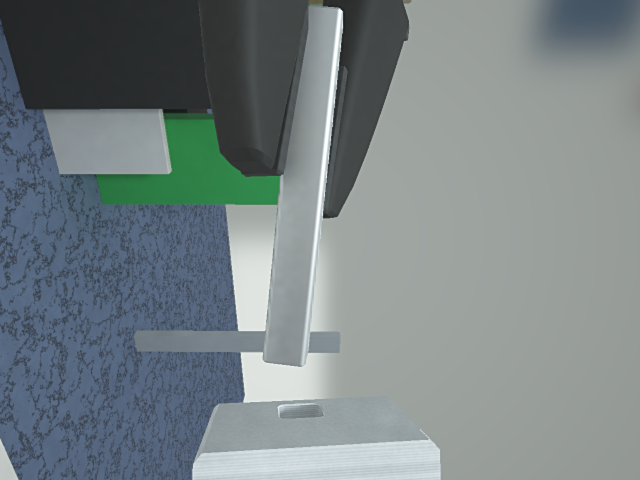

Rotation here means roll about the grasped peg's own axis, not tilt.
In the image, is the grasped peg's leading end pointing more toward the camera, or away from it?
Away

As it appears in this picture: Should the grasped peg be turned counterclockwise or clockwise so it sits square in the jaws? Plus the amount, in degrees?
Clockwise, 24 deg

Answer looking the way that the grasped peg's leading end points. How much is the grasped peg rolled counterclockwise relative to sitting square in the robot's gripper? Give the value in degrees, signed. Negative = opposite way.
24

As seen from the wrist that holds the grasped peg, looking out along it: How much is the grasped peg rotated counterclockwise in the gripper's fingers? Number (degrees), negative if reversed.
24
